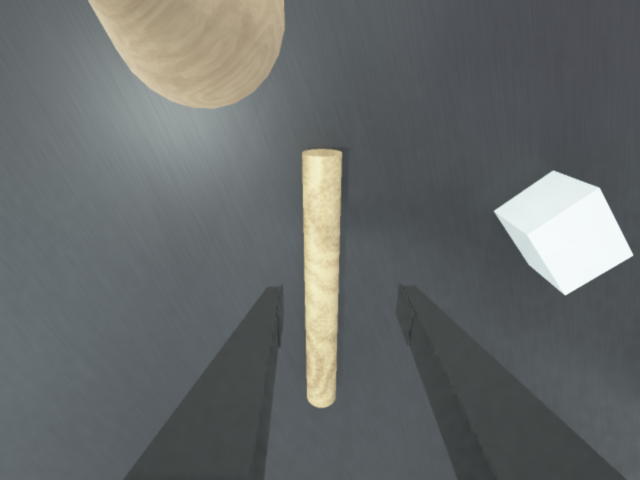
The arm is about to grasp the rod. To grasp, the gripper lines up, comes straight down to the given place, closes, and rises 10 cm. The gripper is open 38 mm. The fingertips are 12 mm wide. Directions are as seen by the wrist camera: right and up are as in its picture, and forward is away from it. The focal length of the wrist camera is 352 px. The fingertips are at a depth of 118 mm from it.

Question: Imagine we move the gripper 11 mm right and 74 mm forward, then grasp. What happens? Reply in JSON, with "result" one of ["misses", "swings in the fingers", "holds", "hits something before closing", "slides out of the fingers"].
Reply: {"result": "hits something before closing"}

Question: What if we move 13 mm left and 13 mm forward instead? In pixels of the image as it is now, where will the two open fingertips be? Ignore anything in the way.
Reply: [252, 294] and [354, 292]

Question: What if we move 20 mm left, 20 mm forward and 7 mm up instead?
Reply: [236, 273] and [333, 272]

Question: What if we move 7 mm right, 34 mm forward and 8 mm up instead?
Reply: [308, 268] and [396, 268]

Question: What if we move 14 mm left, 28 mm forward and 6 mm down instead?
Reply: [256, 303] and [348, 302]

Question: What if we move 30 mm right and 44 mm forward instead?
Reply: [358, 283] and [440, 282]

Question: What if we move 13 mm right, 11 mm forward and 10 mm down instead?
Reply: [321, 323] and [424, 321]

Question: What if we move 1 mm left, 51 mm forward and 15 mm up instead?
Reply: [292, 249] and [372, 249]

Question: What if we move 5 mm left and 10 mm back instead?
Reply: [263, 305] and [387, 303]
